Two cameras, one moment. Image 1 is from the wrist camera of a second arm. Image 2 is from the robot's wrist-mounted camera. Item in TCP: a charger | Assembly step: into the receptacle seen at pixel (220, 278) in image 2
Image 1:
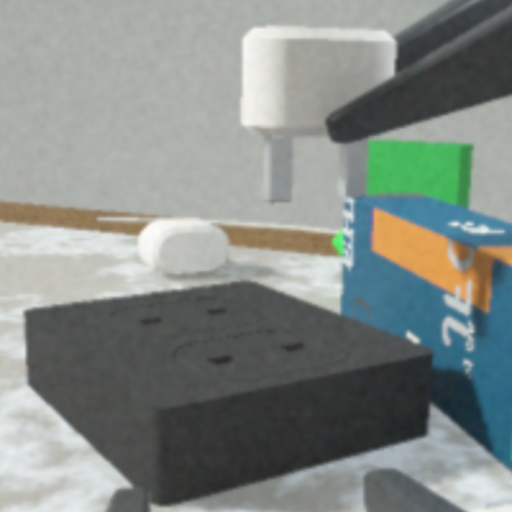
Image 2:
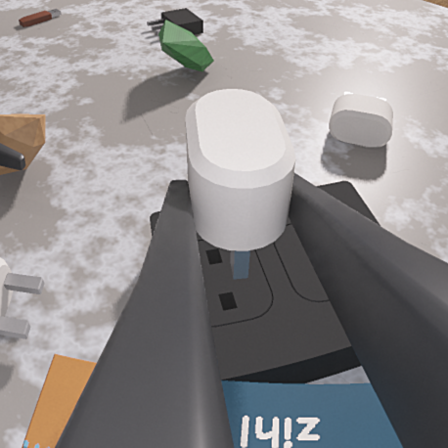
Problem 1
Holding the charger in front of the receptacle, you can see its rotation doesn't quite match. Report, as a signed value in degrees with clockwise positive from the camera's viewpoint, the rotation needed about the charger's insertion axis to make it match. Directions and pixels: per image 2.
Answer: -6.7 degrees
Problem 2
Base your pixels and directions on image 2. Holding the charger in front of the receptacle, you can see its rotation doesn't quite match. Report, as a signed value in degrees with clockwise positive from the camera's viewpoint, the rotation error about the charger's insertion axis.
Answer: +6.7 degrees
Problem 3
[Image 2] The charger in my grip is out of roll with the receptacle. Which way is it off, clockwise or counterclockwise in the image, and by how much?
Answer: Clockwise, by 6.7°.
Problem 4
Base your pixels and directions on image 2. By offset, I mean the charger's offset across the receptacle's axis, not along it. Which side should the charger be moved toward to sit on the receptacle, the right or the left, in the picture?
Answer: left
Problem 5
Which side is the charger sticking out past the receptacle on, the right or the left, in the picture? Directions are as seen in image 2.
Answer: right
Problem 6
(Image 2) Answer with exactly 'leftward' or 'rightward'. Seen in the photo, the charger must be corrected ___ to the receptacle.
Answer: leftward
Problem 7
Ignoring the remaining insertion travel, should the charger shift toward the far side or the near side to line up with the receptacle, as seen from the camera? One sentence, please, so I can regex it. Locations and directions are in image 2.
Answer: It should shift toward the far side.
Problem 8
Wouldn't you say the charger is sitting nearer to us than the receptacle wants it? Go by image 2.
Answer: Yes
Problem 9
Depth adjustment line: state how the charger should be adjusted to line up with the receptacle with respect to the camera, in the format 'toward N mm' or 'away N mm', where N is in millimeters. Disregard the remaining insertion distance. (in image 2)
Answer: away 15 mm
